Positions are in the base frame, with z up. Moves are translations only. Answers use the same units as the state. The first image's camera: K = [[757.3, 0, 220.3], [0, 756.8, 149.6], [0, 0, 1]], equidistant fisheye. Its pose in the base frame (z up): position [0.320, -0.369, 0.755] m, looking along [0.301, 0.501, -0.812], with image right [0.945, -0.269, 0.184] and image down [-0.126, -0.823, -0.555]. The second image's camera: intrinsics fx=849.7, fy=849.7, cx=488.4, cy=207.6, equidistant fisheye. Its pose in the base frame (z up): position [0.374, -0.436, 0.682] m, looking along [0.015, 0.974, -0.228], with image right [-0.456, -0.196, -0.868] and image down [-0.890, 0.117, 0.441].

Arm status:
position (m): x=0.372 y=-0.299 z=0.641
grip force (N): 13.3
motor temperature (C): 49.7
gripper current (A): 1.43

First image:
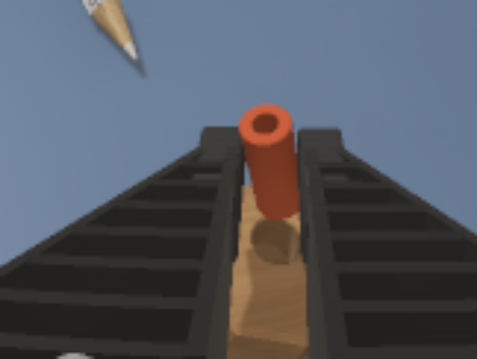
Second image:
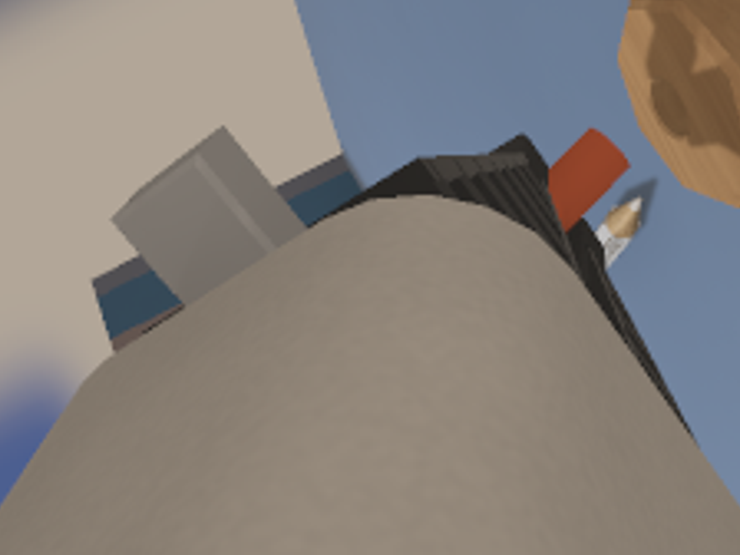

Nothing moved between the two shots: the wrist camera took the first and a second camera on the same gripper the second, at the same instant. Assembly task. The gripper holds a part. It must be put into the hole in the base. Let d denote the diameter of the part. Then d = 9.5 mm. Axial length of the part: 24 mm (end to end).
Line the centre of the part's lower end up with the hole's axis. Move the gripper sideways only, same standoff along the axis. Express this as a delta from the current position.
x=0.001 y=-0.003 z=0.000
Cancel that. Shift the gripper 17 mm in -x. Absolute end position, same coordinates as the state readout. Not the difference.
x=0.355 y=-0.299 z=0.641
